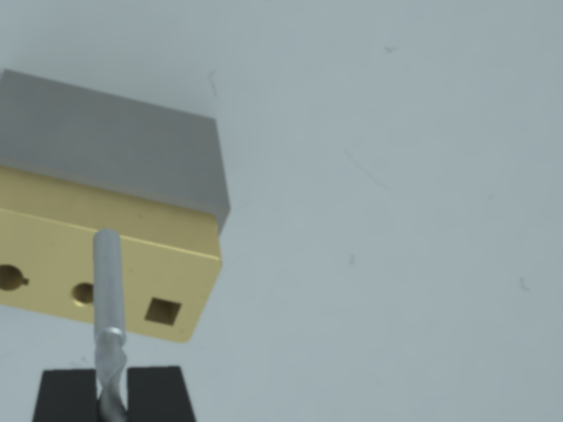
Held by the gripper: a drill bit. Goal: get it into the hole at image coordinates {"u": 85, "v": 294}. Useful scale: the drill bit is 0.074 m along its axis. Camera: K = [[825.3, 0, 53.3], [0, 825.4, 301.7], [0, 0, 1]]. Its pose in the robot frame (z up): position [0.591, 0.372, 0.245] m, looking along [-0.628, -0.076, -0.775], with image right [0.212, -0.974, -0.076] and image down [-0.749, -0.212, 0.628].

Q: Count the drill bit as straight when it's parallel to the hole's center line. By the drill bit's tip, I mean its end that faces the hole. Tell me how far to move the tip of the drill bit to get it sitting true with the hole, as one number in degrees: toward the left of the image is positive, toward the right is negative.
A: -3°
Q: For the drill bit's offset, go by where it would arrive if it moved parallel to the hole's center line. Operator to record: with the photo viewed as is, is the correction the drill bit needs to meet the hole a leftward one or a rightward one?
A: Leftward
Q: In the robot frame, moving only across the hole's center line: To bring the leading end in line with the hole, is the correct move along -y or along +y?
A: -y
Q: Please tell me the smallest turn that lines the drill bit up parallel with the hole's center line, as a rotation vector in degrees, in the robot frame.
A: [-3, -1, 0]
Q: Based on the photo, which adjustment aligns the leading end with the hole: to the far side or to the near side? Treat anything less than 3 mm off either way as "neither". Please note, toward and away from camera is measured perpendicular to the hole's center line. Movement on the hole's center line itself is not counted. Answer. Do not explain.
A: Far side
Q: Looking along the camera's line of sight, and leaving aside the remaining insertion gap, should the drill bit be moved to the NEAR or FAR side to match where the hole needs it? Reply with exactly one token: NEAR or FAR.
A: FAR
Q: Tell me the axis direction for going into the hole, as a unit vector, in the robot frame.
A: [0.00, 0.00, -1.00]
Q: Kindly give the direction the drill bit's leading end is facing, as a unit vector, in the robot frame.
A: [-0.01, 0.05, -1.00]
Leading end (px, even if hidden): (106,238)
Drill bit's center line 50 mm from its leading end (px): (112,407)
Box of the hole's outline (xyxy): [72, 284, 98, 305]
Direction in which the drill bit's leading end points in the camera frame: [0.03, -0.63, 0.78]
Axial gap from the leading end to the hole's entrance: 23.7 mm
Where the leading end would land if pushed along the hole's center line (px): (109,181)
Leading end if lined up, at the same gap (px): (80,355)
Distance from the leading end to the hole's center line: 34.9 mm
